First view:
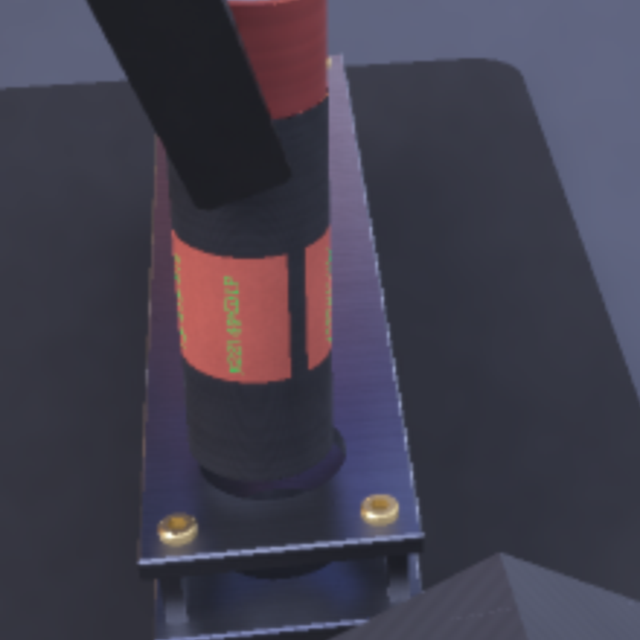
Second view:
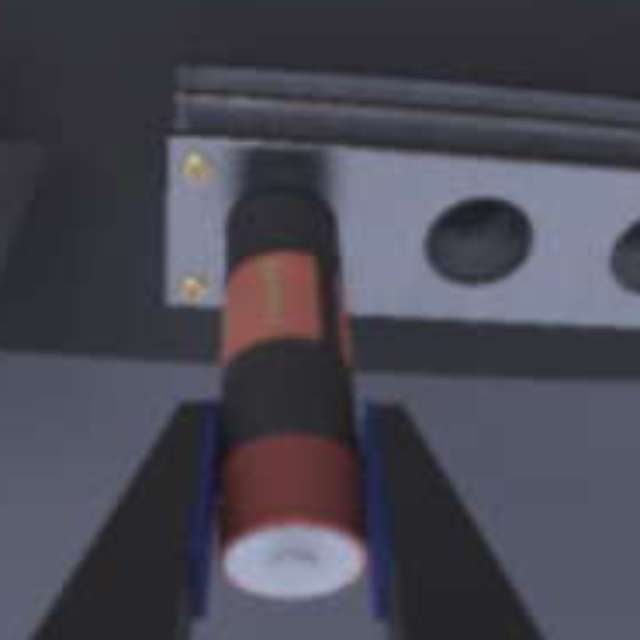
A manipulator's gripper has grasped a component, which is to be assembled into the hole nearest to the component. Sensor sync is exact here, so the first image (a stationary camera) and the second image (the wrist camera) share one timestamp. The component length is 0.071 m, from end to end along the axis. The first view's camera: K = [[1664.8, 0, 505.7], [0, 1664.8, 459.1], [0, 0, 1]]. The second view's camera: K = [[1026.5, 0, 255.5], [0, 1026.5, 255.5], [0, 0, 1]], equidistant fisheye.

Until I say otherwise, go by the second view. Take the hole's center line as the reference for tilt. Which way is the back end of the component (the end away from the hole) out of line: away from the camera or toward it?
Away from the camera

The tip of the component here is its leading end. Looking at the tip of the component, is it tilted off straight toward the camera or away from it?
Toward

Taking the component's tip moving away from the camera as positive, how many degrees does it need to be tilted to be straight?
3°

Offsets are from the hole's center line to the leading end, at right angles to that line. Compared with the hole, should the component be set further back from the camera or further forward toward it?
Further back
